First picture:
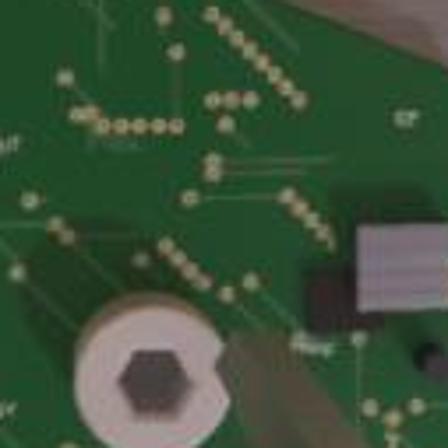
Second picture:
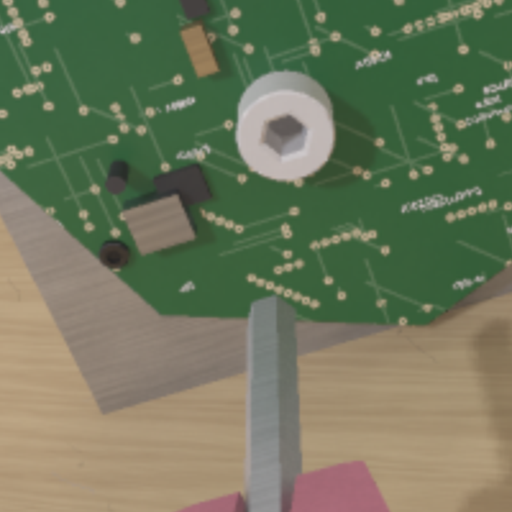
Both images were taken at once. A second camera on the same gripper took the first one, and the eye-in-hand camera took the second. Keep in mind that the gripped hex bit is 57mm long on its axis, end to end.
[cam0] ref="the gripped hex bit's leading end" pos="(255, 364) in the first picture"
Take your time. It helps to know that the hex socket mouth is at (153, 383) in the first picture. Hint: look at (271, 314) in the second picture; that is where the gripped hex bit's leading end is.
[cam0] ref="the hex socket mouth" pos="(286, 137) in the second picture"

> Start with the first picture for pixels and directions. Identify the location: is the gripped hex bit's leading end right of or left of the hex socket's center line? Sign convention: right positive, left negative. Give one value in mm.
6

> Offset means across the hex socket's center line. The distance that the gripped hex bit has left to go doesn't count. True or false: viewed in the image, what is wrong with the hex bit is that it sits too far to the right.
True

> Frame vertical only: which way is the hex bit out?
Toward the top

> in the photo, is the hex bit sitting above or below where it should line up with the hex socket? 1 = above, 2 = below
1

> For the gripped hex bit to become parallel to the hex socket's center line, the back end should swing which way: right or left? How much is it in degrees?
0 deg
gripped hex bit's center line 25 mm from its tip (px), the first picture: (298, 434)
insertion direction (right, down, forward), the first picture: [0.00, -0.01, 1.00]
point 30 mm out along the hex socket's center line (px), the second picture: (289, 224)
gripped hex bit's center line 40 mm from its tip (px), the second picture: (273, 507)
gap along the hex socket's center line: 37 mm
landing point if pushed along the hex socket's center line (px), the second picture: (269, 195)
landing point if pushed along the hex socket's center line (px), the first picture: (212, 294)
